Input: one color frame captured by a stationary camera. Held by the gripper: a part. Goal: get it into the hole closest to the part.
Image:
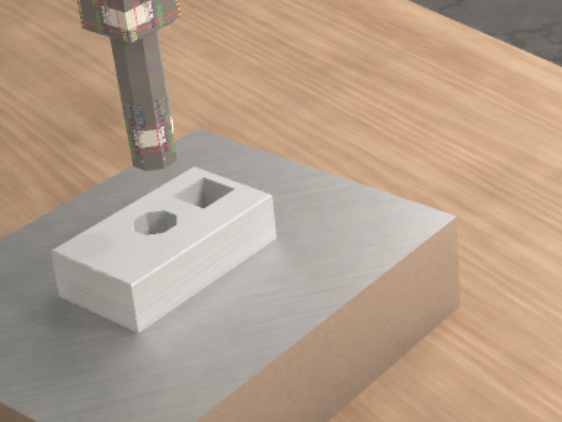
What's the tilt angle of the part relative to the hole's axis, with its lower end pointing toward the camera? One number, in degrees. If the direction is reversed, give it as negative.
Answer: -1
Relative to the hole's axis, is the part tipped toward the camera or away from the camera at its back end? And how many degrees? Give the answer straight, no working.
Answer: Toward, 1 degree
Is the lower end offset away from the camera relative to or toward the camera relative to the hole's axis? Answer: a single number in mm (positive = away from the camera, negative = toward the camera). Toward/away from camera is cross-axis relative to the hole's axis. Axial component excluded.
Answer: -5.0
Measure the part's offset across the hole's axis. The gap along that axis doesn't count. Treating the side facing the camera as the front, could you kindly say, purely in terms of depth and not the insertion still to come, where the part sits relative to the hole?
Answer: In front of it
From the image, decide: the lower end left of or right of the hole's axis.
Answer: Right
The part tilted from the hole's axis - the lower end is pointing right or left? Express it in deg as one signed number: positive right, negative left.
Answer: +1
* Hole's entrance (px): (154, 222)
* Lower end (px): (155, 158)
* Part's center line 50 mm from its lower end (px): (136, 51)
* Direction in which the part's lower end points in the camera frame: [0.04, 0.89, 0.45]
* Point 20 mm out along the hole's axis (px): (148, 182)
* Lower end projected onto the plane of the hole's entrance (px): (164, 227)
